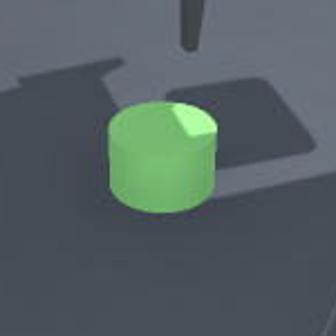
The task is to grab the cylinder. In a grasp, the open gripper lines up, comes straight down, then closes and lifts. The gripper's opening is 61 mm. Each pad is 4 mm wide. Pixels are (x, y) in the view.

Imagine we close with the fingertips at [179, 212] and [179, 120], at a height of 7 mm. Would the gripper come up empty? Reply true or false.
false
